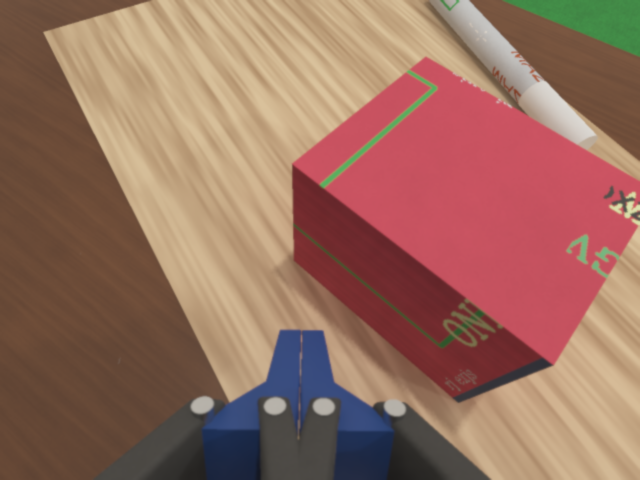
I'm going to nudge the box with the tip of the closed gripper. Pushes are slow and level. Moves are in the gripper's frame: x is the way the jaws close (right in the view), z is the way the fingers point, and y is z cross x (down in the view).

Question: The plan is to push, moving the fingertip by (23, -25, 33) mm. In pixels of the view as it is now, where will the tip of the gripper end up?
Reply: (372, 236)

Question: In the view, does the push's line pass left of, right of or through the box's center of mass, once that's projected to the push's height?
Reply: Left of it

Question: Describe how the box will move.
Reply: It slides, and turns clockwise by about 10° (seen from above).
